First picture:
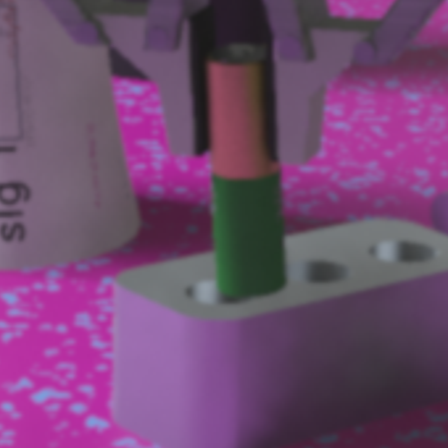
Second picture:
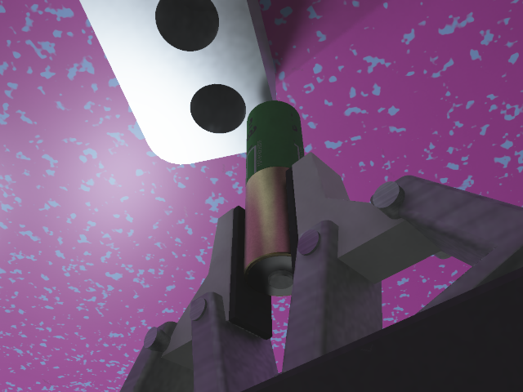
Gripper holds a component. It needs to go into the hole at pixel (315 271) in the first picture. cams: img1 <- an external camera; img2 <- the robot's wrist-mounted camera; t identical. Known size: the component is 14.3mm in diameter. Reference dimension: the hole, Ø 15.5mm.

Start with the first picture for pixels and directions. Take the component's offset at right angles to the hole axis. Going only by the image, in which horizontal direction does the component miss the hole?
Leftward
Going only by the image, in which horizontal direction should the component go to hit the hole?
Rightward
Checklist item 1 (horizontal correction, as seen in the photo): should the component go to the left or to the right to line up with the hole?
Right
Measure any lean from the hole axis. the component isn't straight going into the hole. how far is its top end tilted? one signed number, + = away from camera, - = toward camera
-3°
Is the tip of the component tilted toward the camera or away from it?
away
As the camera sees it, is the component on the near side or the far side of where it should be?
the near side
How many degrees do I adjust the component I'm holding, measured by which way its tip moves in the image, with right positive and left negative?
-4°
